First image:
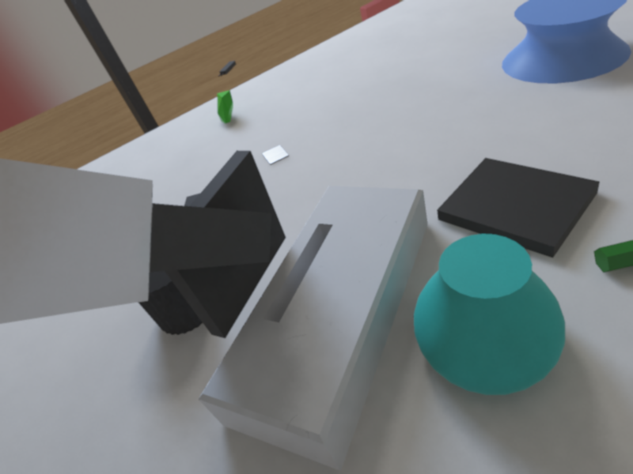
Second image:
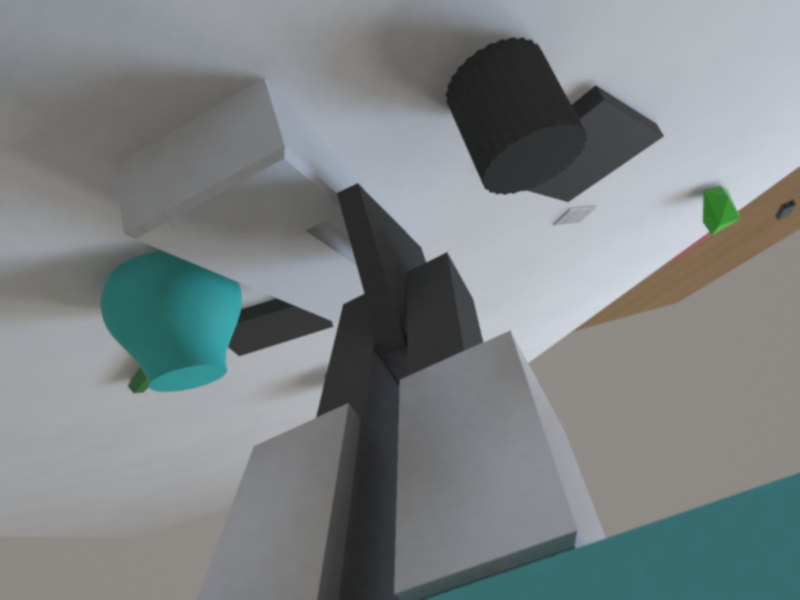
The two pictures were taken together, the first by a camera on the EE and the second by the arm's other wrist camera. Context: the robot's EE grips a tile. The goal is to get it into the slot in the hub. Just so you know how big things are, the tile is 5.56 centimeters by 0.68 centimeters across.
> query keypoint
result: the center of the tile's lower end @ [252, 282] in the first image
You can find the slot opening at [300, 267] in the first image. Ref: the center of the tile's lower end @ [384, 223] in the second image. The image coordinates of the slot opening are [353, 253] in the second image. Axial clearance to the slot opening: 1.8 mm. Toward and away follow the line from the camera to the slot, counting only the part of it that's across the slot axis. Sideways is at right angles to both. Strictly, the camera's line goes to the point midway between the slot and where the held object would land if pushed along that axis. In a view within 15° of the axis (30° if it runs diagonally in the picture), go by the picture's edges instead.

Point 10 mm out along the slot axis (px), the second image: [361, 277]
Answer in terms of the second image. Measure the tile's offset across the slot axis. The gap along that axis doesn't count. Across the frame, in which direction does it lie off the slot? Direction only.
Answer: right
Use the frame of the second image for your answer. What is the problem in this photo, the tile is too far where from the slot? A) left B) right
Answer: B
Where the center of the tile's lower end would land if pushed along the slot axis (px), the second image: [383, 218]
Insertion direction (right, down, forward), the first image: [0.27, 0.72, 0.64]
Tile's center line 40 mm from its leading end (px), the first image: [215, 213]
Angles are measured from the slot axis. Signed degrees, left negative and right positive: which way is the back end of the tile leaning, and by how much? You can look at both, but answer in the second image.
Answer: -3°
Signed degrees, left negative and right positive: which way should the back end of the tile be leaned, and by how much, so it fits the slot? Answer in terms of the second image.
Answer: +3°
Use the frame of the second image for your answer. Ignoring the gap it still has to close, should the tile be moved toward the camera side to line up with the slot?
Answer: No
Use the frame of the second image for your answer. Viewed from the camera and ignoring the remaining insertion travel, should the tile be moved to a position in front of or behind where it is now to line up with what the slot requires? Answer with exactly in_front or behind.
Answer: behind
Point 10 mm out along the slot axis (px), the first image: [294, 251]
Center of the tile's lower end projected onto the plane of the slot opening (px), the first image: [253, 285]
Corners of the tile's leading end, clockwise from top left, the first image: [273, 236], [286, 237], [225, 338], [211, 335]
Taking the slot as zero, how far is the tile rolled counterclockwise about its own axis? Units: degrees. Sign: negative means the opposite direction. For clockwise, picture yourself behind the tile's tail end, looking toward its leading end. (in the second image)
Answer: 1
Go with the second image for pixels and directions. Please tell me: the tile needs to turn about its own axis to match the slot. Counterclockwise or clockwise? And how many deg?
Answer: Clockwise, 1°
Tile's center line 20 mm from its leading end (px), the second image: [401, 278]
